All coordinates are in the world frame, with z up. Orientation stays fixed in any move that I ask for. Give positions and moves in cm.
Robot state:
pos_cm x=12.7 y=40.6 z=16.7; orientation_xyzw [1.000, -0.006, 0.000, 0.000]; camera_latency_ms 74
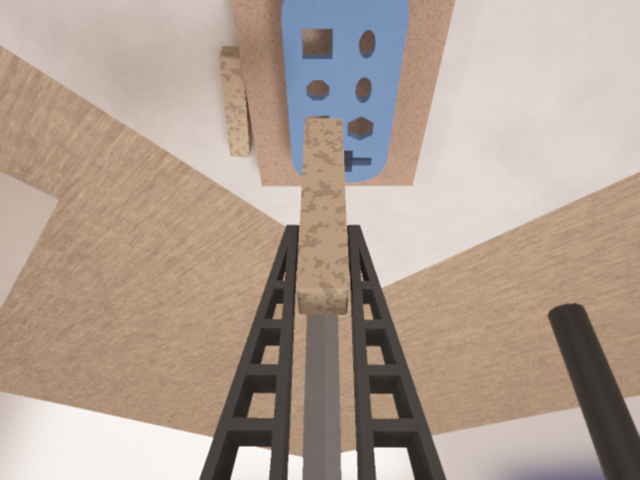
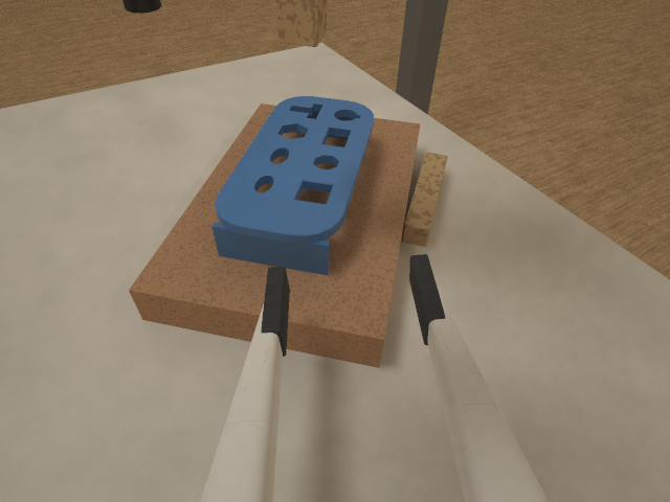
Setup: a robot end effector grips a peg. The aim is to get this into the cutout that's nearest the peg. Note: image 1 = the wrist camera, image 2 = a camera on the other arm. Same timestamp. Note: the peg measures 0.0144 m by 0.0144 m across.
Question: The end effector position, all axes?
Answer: x=12.7 y=40.6 z=16.7
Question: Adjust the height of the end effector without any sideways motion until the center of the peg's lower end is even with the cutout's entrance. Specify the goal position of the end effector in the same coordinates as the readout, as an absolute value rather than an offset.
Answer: x=12.7 y=40.6 z=9.6
